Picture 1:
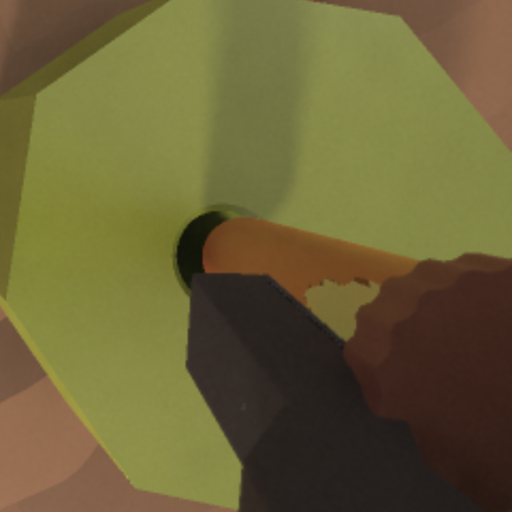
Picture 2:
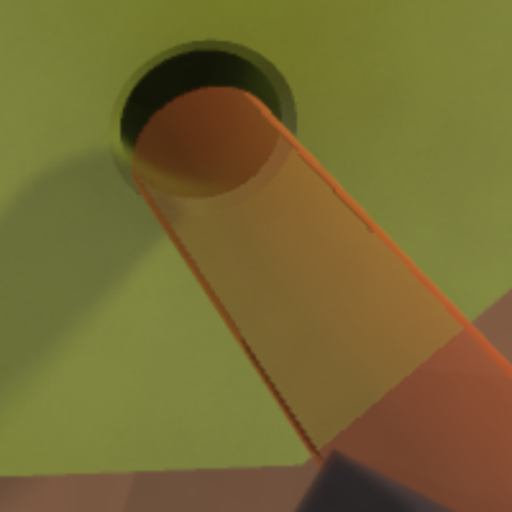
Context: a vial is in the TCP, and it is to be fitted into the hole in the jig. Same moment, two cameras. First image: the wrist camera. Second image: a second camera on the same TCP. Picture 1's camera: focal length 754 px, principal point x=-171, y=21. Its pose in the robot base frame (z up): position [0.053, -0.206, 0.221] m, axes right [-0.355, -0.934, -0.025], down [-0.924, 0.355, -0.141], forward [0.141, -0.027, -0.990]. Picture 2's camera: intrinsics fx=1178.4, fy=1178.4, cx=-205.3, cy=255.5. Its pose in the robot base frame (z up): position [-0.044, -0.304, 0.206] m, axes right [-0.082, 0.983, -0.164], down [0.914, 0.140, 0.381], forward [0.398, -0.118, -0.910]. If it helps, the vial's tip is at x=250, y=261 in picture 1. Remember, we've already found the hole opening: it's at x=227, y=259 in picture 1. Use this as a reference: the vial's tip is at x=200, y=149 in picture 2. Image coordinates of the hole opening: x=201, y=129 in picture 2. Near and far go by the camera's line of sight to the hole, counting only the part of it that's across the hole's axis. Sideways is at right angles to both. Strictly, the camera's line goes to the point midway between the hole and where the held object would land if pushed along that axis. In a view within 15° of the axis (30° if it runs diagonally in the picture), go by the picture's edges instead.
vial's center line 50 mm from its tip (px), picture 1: x=321, y=299
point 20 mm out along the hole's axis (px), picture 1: x=279, y=277
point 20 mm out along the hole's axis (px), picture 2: x=227, y=178
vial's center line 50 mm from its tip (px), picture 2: x=405, y=410
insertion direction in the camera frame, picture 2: [0.16, -0.38, 0.91]
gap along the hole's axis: 8 mm
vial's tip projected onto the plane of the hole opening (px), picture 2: x=191, y=131
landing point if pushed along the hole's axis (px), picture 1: x=231, y=255
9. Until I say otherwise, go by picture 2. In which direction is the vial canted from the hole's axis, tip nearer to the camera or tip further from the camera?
nearer
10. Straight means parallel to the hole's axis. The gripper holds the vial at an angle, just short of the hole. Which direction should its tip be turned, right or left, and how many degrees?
Right, 6 degrees
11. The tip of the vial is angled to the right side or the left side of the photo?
It is angled to the left side.
